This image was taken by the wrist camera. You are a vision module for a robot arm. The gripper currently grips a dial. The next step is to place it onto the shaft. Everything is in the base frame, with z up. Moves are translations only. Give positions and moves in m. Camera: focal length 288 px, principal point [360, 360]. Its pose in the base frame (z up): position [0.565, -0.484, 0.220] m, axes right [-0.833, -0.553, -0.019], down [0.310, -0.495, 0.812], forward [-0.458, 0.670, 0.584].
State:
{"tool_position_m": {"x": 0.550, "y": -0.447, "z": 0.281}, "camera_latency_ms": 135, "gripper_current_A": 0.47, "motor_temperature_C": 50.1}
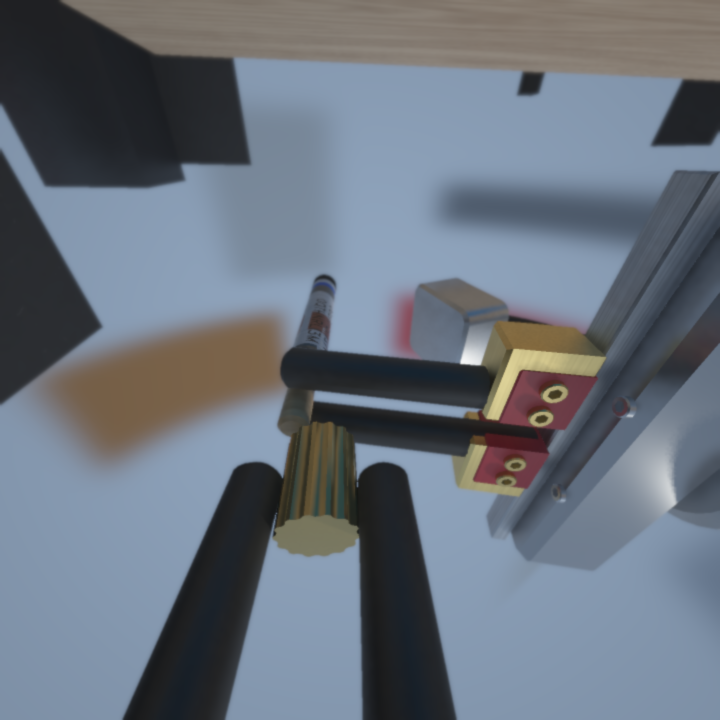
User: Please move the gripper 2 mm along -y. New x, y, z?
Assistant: {"x": 0.550, "y": -0.449, "z": 0.281}
